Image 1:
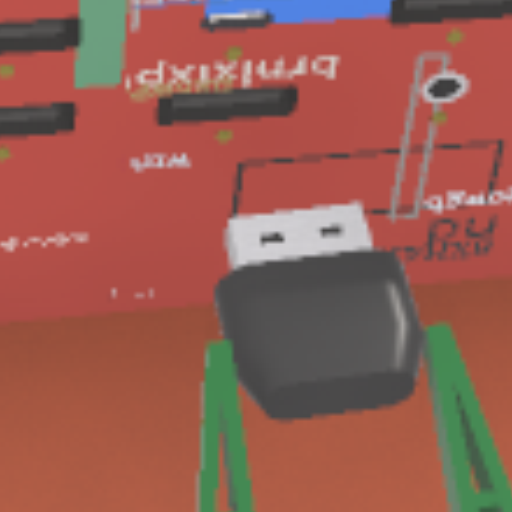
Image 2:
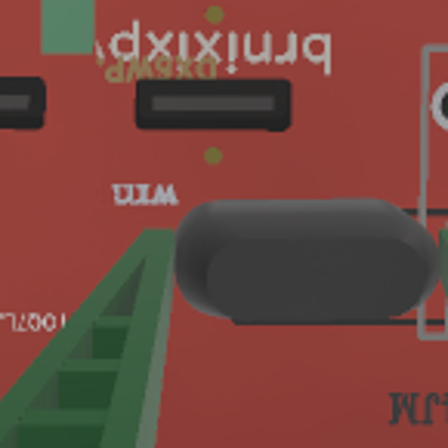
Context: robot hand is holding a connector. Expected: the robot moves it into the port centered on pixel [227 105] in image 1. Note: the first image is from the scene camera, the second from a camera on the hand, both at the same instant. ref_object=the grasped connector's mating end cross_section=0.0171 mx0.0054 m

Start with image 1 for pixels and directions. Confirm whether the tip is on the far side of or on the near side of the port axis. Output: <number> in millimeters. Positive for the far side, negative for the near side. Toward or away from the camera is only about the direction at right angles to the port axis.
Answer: 13.0
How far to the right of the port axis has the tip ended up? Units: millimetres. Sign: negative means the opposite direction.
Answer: 5.1
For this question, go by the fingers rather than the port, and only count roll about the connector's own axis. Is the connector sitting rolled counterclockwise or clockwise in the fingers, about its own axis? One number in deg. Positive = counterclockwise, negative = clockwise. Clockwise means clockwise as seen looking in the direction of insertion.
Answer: 0
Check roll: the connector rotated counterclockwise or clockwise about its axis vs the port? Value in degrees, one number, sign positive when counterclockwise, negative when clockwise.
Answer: 1
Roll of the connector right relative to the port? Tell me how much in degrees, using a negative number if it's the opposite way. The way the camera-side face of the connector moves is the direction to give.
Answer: -1
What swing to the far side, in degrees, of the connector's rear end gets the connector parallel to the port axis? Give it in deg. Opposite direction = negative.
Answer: 5
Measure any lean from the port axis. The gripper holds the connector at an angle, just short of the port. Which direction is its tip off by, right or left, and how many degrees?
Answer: Left, 3 degrees
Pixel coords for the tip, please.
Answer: (293, 223)
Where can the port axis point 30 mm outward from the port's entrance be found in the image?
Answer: (265, 303)
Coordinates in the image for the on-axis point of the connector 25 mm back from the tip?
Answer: (335, 379)
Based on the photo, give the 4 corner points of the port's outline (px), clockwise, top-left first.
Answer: (158, 95), (299, 84), (295, 114), (155, 125)
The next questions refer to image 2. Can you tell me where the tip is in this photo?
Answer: (285, 229)
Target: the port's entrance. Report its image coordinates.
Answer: (213, 104)
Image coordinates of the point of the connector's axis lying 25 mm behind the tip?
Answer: (313, 273)
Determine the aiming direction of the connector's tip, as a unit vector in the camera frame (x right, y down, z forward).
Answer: [-0.06, 0.04, 1.00]
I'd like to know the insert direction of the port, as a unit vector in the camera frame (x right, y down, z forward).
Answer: [-0.03, -0.04, 1.00]
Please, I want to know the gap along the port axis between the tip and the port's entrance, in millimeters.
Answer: 10.3 mm
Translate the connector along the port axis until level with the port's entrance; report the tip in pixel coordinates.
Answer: (280, 207)
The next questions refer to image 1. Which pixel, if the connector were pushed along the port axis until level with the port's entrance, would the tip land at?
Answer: (279, 158)
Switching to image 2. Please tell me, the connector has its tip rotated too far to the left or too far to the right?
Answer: Too far to the left.
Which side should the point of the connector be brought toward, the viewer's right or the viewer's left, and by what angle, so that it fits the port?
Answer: The viewer's right, 2°
